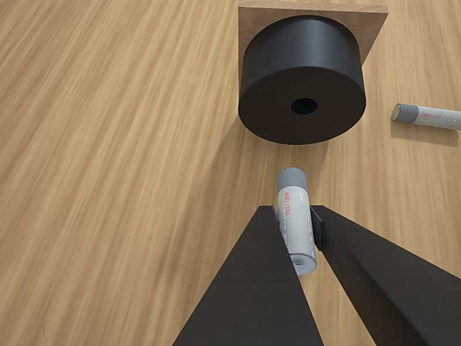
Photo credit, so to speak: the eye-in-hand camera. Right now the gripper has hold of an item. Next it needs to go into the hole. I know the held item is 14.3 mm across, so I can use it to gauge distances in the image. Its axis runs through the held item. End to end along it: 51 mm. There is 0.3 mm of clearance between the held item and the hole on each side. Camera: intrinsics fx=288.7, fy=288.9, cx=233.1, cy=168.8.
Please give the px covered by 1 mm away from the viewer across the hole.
1.1

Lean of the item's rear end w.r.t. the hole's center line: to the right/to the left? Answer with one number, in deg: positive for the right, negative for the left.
3

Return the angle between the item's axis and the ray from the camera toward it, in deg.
40

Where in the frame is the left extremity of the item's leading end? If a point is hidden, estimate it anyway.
(276,178)

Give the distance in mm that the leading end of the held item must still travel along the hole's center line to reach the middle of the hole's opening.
45.5 mm

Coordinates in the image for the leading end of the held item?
(291,178)

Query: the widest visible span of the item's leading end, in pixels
29

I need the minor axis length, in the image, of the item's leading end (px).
21

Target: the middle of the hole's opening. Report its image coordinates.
(304,106)

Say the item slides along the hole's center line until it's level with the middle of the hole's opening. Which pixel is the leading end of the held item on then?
(291,106)

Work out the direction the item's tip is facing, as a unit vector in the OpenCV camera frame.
[0.11, -0.62, 0.78]

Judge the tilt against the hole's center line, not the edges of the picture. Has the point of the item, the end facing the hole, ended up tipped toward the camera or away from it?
Away from it

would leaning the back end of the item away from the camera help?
yes

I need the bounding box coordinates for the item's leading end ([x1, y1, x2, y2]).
[276, 167, 305, 188]
